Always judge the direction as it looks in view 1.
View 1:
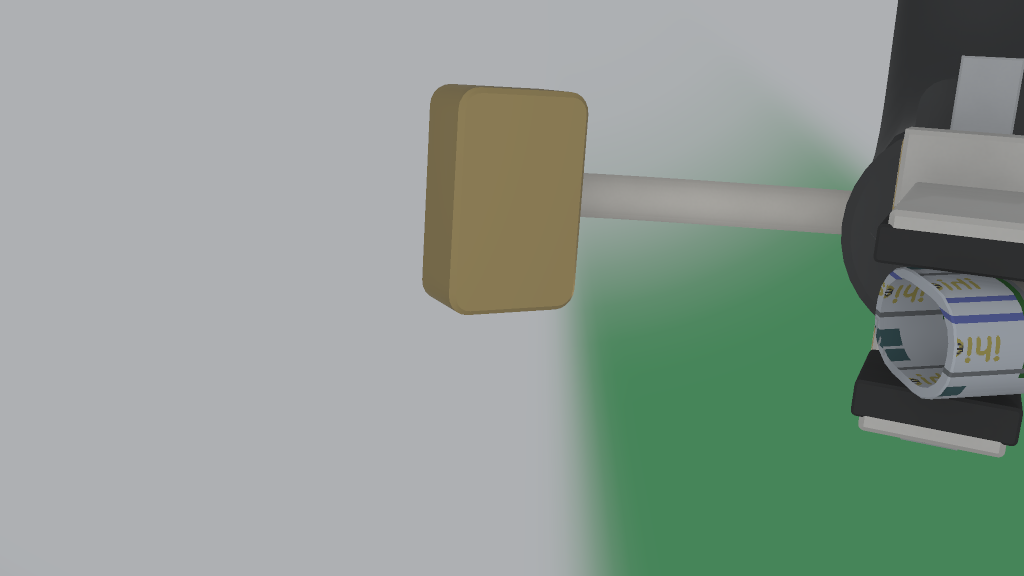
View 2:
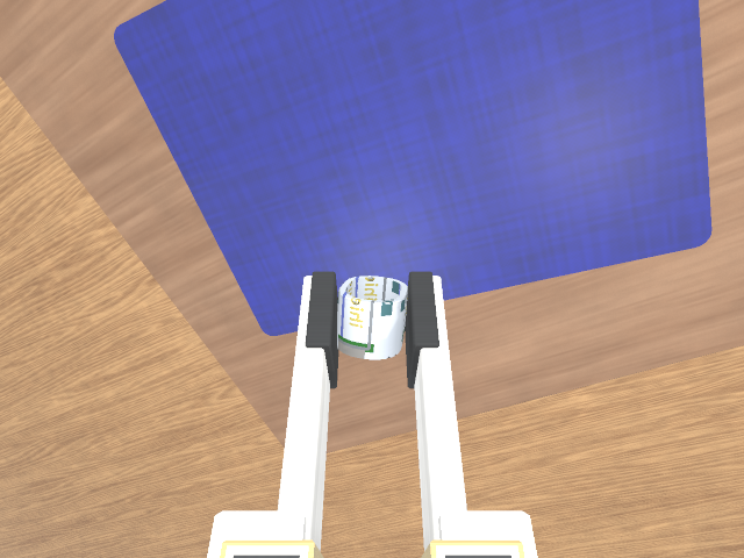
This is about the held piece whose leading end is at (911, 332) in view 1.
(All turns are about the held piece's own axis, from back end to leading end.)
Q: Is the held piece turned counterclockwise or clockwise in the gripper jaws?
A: clockwise
